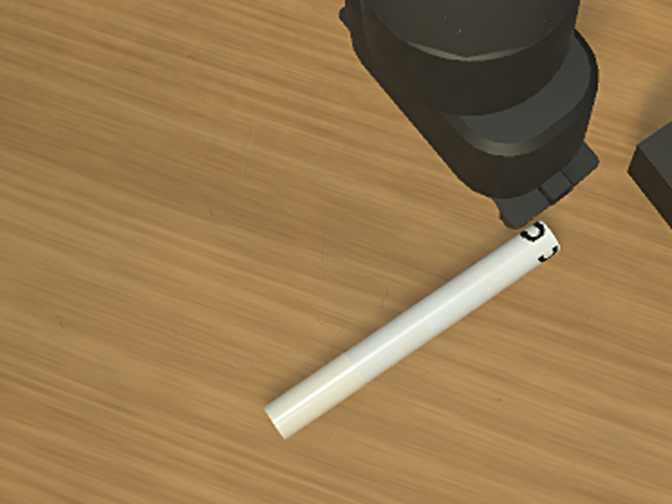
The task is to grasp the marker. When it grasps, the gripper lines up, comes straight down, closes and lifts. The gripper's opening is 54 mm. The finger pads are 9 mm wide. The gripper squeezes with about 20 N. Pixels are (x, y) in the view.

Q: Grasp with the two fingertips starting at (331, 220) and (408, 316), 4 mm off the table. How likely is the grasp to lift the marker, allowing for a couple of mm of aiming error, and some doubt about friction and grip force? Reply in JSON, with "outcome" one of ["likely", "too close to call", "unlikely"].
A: {"outcome": "unlikely"}
